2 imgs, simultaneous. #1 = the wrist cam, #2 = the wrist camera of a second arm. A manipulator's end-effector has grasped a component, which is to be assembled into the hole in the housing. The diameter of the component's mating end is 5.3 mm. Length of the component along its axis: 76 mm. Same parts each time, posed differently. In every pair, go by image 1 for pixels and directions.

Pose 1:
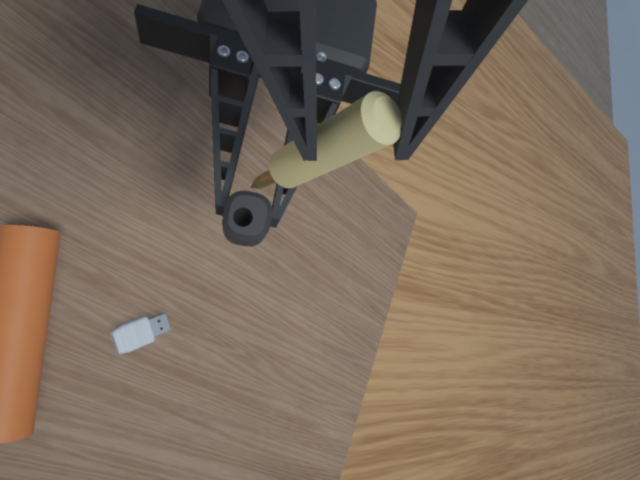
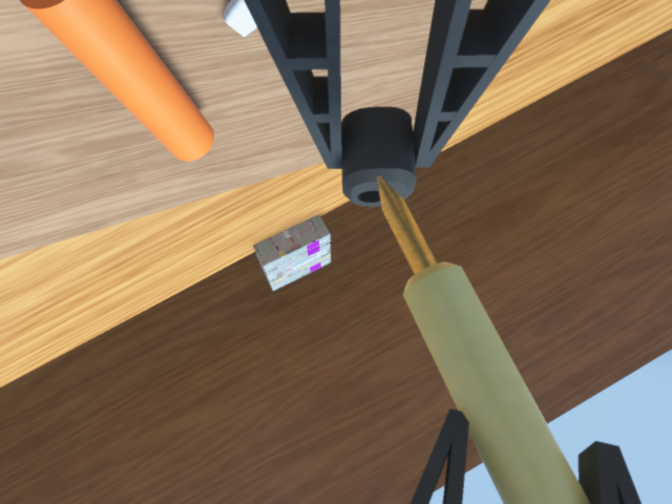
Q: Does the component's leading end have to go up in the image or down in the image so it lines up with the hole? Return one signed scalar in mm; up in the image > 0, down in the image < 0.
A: -11.7
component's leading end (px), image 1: [251, 187]
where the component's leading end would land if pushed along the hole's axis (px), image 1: [251, 187]

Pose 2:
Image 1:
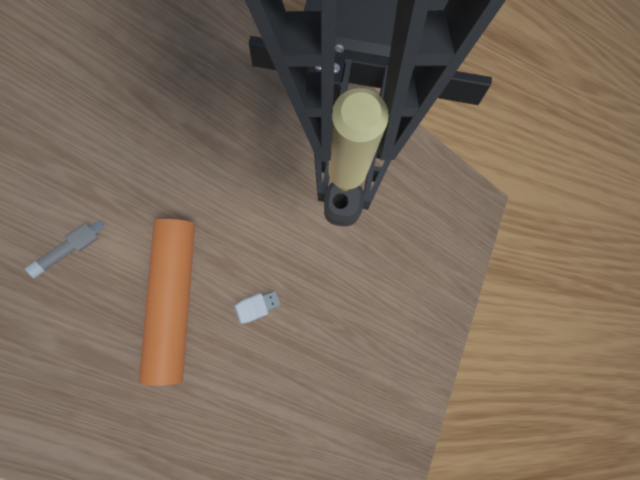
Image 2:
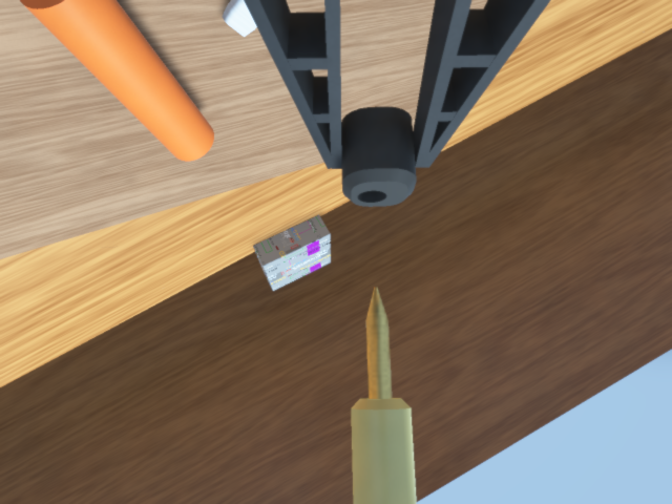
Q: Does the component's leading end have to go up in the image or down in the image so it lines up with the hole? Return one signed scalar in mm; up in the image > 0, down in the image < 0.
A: 0.0
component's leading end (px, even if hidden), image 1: [343, 189]
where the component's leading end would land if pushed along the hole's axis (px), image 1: [340, 201]

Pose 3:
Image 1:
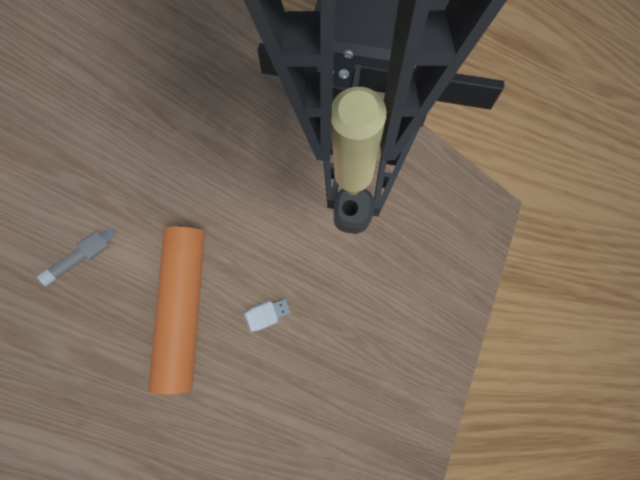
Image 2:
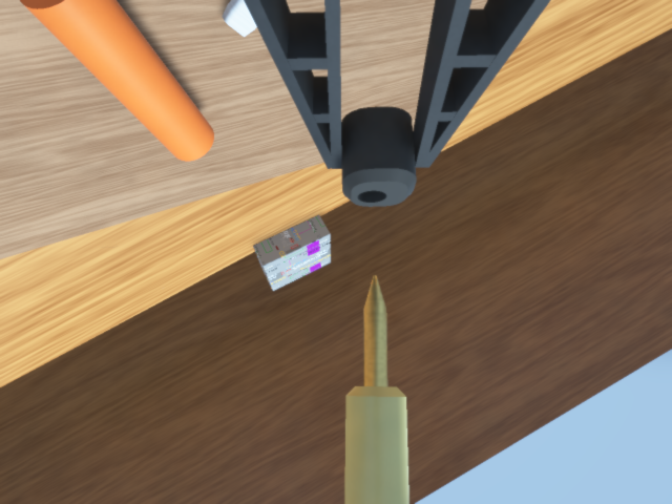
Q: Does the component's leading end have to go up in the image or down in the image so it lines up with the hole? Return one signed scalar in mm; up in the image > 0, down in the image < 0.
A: -1.5
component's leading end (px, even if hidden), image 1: [352, 193]
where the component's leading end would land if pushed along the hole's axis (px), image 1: [350, 204]

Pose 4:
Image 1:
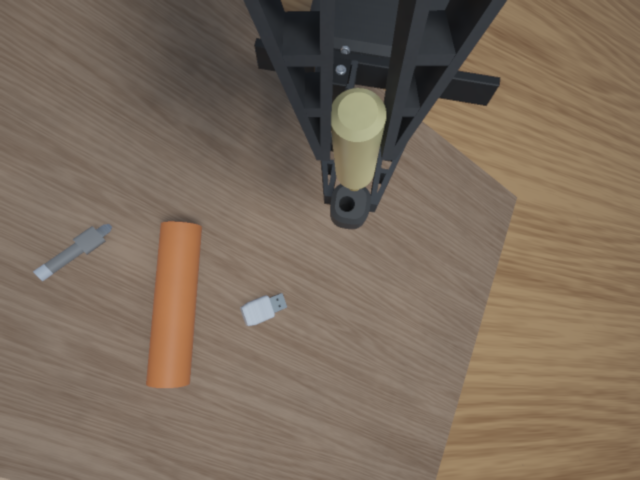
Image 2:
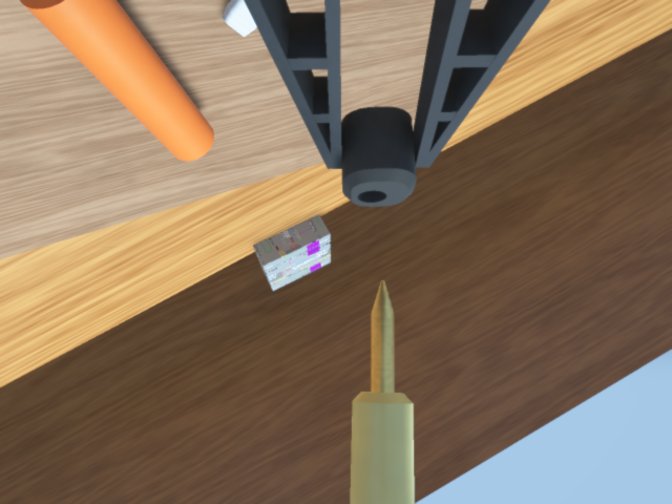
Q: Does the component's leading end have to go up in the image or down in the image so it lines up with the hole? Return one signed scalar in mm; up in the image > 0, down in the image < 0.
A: -1.5
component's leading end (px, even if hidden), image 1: [353, 189]
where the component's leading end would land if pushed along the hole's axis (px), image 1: [351, 200]
